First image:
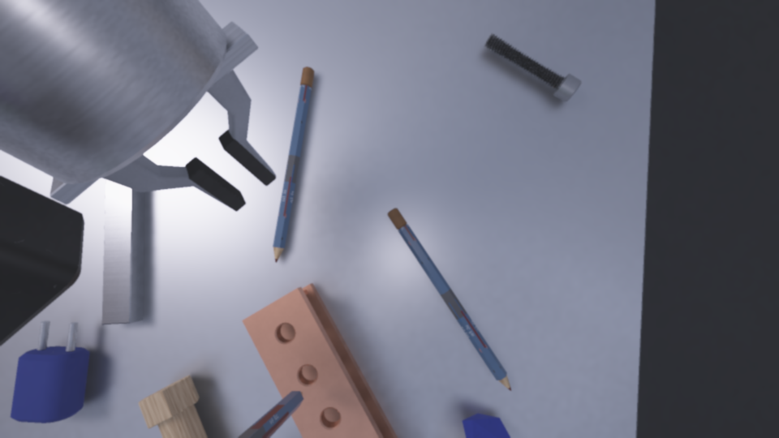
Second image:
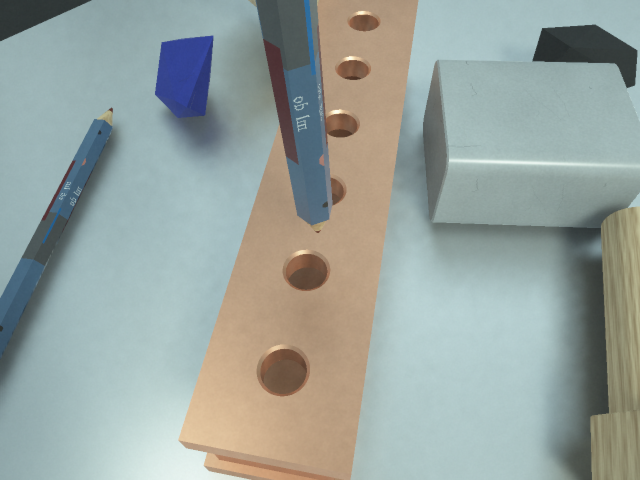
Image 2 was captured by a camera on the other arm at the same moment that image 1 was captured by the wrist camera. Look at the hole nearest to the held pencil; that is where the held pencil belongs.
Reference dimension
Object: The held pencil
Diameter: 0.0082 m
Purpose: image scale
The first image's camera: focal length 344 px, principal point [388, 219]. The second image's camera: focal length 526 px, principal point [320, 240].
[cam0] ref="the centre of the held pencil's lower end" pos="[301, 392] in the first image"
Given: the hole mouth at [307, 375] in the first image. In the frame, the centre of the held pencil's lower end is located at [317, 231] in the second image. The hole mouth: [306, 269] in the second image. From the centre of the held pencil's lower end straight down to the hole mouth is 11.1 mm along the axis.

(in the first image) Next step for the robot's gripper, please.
Tilt the held pencil's back end 5.8° down in the image, pivoting on its leading end. Shift the held pencil 5.0 mm up in the image. Then slide it straight in.
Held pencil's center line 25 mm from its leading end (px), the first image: [284, 408]
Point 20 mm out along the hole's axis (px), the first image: [296, 389]
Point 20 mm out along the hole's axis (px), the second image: [303, 223]
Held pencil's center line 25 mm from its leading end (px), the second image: [309, 169]
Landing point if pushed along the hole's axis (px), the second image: [318, 256]
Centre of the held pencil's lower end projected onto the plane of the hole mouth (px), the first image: [307, 384]
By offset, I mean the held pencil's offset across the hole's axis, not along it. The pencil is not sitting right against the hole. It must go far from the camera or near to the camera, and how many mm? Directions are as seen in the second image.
Near to the camera, by 3.8 mm.
